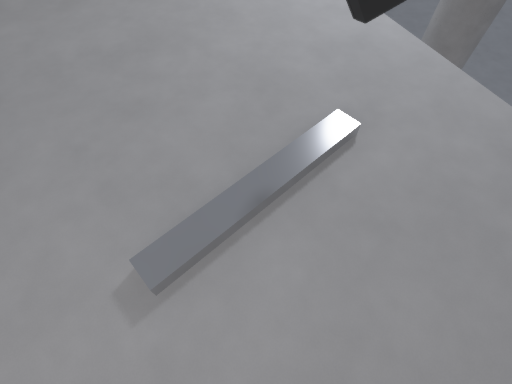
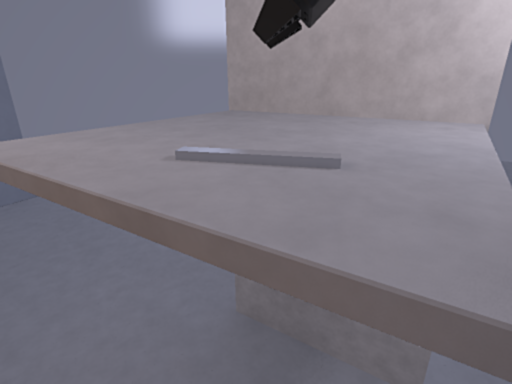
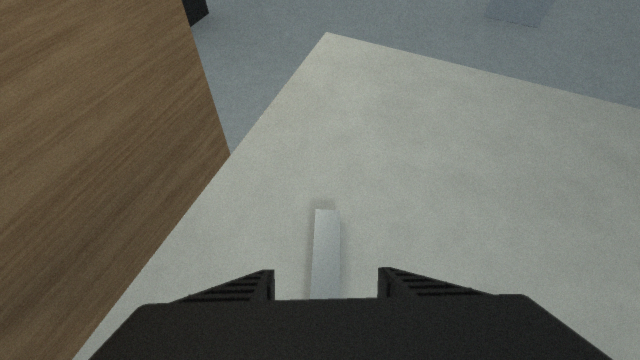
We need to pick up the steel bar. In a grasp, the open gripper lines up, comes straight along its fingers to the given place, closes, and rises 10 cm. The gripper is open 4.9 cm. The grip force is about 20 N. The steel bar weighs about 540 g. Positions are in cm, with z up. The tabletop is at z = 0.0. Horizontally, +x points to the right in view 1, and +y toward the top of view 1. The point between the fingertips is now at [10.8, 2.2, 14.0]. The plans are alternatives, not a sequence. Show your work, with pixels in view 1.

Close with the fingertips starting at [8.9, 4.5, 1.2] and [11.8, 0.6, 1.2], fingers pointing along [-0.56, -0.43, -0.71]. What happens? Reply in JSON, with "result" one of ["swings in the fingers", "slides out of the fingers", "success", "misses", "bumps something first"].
Open fingertips: [251, 154] and [291, 195]
Their height above the table: 1.2 cm
Way in: clear.
The fingers overlap it by 0.9 cm from their tips.
Width at the pads: 2.6 cm
Once gripped, the pads press on it about 10° from head-on.
Weight: about 540 g
Center of mass: [263, 185]
The pads can hold that.
Answer: {"result": "success"}

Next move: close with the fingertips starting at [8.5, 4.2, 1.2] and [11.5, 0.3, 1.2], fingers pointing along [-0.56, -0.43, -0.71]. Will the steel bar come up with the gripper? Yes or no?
Open fingertips: [246, 157] and [286, 199]
Their height above the table: 1.2 cm
Way in: clear.
The fingers overlap it by 0.9 cm from their tips.
Width at the pads: 2.6 cm
Once gripped, the pads press on it about 10° from head-on.
Weight: about 540 g
Center of mass: [263, 185]
The pads can hold that.
Answer: Yes

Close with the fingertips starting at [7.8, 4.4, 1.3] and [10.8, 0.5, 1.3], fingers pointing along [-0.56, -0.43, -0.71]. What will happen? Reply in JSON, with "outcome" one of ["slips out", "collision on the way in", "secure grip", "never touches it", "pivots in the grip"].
Open fingertips: [238, 155] and [277, 196]
Their height above the table: 1.3 cm
Way in: clear.
The fingers overlap it by 0.8 cm from their tips.
Width at the pads: 2.6 cm
Once gripped, the pads press on it about 5° from head-on.
Weight: about 540 g
Center of mass: [263, 185]
The pads can hold that.
Answer: {"outcome": "secure grip"}

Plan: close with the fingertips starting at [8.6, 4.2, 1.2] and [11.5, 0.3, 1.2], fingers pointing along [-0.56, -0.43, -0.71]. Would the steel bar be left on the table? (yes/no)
Open fingertips: [247, 158] and [287, 199]
Their height above the table: 1.2 cm
Way in: clear.
The fingers overlap it by 0.9 cm from their tips.
Width at the pads: 2.6 cm
Once gripped, the pads press on it about 10° from head-on.
Weight: about 540 g
Center of mass: [263, 185]
The pads can hold that.
Answer: no
